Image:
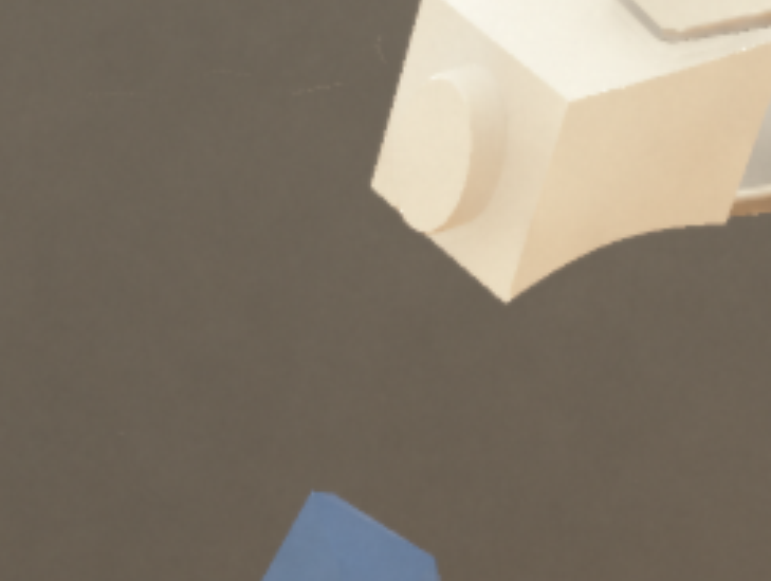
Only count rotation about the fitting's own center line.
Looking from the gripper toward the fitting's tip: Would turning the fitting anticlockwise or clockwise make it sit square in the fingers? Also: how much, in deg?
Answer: 5° anticlockwise

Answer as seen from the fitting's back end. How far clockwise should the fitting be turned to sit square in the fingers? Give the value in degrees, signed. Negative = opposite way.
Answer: -5

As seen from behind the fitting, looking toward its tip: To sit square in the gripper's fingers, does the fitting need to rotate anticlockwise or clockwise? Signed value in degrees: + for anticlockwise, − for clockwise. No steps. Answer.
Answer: 5
